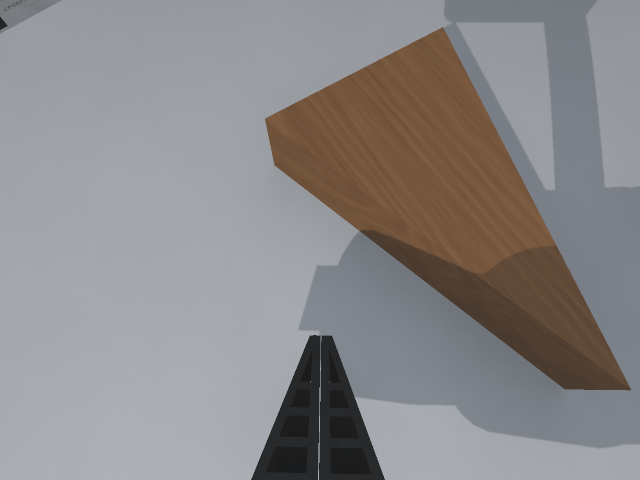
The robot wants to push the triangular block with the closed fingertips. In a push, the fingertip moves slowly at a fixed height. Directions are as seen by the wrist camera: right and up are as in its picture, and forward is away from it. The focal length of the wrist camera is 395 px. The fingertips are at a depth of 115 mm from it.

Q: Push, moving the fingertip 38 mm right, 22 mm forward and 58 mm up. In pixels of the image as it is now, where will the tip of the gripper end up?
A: (429, 161)

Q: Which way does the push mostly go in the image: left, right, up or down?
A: up

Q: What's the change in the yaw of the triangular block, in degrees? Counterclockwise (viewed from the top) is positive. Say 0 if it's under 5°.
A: 0
